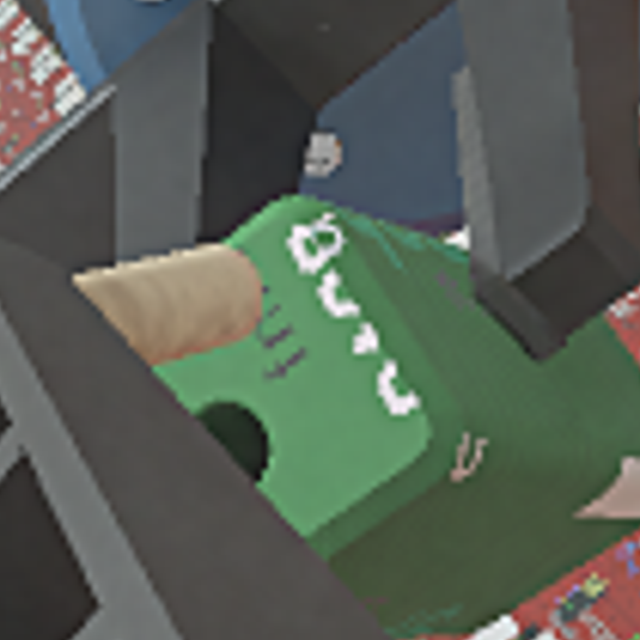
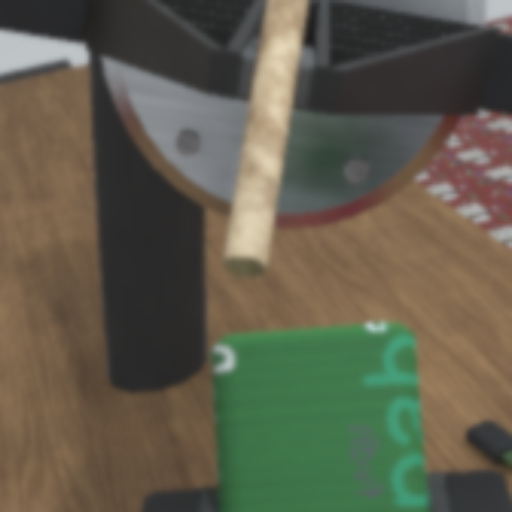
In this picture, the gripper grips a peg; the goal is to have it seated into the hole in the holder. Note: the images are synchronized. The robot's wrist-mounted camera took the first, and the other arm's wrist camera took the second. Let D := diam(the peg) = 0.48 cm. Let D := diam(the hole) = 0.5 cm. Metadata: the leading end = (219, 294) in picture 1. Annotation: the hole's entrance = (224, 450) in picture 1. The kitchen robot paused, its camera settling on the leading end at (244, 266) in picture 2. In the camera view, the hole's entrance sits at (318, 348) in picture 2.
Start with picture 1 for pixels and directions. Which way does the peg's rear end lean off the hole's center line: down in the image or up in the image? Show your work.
Leading end at (219, 294)
10 mm back along its center line: (101, 325)
If it were straight, that would be at (111, 270)
The difference has a component of 55.4 px down in the image
At about 22.72 px/mm, that's 55.4 / 22.72 = 2.4 mm
Its rear end leans asin(2.4 / 10) = 14° that way, so its leading end points up in the image
Answer: down
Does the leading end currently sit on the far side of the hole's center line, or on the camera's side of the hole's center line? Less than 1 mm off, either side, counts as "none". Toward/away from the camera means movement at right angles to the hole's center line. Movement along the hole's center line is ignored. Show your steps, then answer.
Picture 1: leading end at (219, 294), hole at (224, 450)
Picture 2: leading end at (244, 266), hole at (318, 348)
Let g be the gap along the axis, d the offset away from picture 1's camera, and s the offset downward in picture 1
s ≈ -7.6 mm
In picture 1 it looks 0.9 mm out along the axis: 0.47 g + 0.88 d + 0.06 s = 0.9
In picture 2 it looks 9.4 mm out along the axis: 0.97 g + 0.17 d - 0.18 s = 9.4
Solving: g = 8.8 mm, d = -3.2 mm
Answer: camera's side
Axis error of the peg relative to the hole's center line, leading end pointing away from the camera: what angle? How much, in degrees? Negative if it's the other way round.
-2
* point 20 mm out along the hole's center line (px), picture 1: (12, 429)
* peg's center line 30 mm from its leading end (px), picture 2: (281, 36)
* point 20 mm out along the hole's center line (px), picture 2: (307, 176)
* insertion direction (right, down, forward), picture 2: [0.06, 0.99, -0.11]
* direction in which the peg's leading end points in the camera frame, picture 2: [-0.14, 0.96, -0.25]
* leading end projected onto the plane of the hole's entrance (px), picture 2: (249, 345)
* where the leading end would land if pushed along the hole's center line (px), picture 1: (301, 312)
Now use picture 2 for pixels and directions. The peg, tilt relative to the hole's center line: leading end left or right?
left
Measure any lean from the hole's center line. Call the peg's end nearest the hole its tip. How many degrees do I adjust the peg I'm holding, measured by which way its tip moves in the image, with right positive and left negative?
11°
